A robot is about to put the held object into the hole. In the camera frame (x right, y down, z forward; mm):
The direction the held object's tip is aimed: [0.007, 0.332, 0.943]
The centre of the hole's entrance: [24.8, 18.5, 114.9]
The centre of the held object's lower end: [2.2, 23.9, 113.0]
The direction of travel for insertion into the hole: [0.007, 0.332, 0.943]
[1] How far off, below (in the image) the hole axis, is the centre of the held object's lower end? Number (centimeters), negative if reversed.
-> 0.6

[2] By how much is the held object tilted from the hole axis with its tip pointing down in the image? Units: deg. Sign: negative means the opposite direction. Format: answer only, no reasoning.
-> 0

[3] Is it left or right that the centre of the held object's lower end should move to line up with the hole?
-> Right

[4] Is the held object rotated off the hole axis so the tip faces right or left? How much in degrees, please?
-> 0 degrees
